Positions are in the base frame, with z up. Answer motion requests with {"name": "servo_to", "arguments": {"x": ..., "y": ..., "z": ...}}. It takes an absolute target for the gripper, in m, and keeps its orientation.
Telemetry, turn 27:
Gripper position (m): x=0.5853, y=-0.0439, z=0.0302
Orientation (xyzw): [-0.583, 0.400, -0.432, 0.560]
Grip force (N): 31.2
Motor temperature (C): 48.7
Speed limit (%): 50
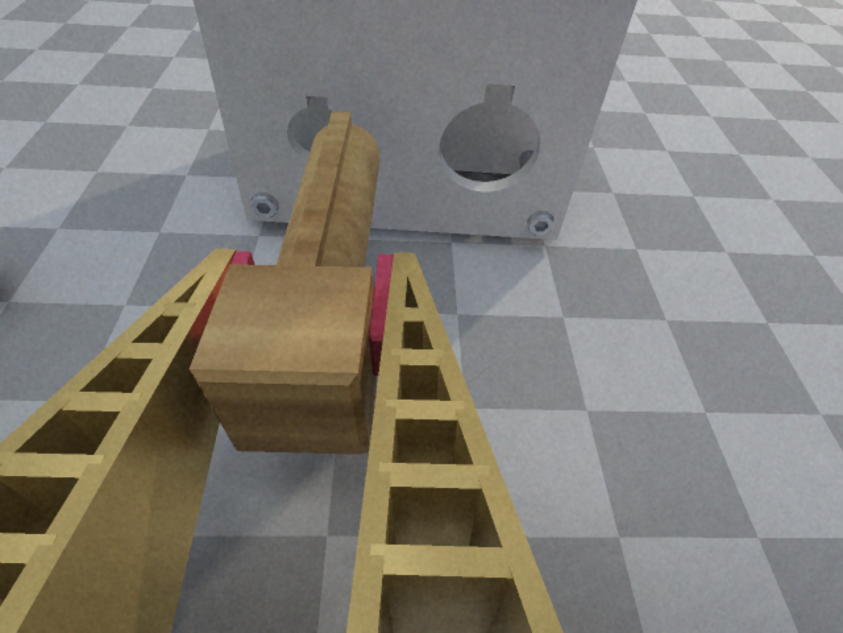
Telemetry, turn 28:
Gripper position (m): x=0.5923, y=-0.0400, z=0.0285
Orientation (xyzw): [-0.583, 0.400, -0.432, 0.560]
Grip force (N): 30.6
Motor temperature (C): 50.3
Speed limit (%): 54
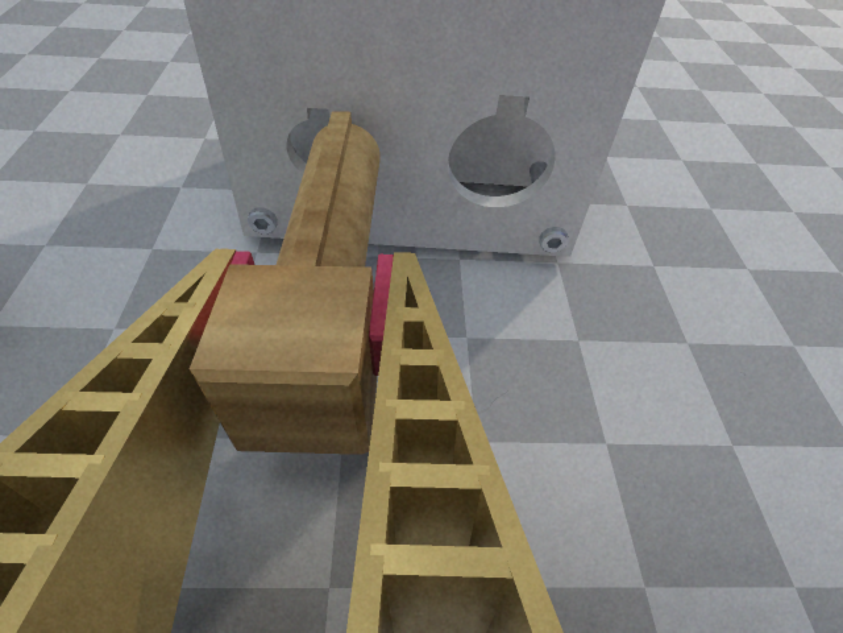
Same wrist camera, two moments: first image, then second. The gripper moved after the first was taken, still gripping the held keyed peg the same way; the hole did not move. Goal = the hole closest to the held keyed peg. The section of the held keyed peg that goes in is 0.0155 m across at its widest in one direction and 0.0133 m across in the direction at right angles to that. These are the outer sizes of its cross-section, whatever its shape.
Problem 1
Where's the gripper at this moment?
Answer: x=0.5923, y=-0.0400, z=0.0285
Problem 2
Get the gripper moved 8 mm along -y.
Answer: {"name": "servo_to", "arguments": {"x": 0.5923, "y": -0.0480, "z": 0.0285}}
